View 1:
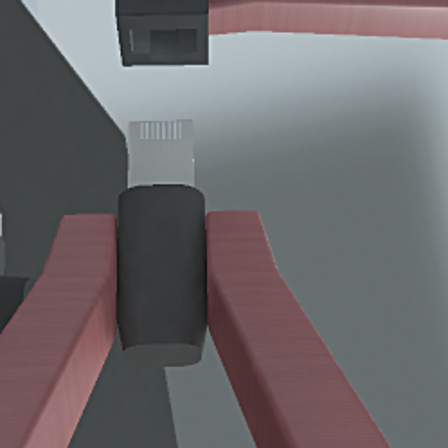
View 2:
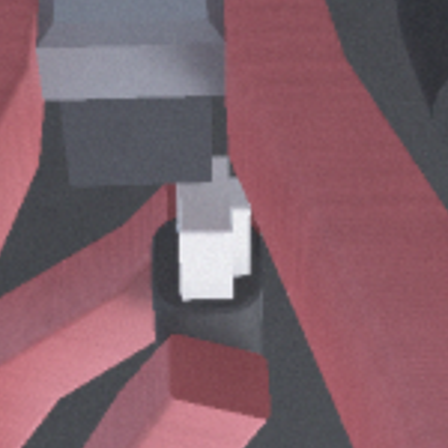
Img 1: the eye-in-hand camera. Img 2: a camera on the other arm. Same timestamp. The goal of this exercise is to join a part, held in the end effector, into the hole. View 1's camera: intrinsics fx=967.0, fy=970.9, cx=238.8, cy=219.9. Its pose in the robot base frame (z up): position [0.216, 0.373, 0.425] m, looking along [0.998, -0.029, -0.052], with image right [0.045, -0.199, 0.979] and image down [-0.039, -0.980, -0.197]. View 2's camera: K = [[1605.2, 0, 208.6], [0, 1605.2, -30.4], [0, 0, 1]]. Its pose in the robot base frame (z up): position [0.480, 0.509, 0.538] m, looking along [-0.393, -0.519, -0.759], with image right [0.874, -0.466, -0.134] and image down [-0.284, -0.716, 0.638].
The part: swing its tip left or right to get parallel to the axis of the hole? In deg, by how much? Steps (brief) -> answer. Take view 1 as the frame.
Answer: Tip at x=161, y=129
30 mm back along its center line: x=162, y=280
If it were straight, that would be at x=162, y=280
The difference has a component of 0.2 px left
At about 5.88 px/mm, that's 0.2 / 5.88 = 0.0 mm
Its back end leans asin(0.0 / 30) = 0° that way
Answer: 0°

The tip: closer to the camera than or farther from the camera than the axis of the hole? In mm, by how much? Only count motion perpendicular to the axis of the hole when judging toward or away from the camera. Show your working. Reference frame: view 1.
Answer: View 1: tip at x=161, y=129, hole at x=163, y=41
View 2: tip at x=204, y=193, hole at x=141, y=128
Let g be the gap along the axis, d the offset away from view 1's camera, and s the offset to the right in view 1
s ≈ -0.5 mm
In view 1 it looks 15.9 mm out along the axis: 0.8 g + 0.6 d = 15.9
In view 2 it looks 7.2 mm across the axis (right is positive): 1.0 d - 0.01 s = 7.2
Solving: g = 14.5 mm, d = 7.2 mm
Answer: Farther, 7.2 mm

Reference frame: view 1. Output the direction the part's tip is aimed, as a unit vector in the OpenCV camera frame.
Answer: [-0.04, -0.90, 0.44]

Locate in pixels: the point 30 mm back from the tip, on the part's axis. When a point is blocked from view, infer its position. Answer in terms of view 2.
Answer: x=207, y=321

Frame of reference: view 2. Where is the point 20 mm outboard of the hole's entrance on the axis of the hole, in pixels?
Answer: x=148, y=226

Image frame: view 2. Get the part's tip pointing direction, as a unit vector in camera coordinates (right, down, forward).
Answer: [-0.01, -0.69, -0.73]

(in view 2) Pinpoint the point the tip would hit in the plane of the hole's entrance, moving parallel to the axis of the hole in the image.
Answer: x=203, y=120

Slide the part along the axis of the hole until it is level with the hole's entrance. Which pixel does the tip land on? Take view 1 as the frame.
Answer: x=161, y=64
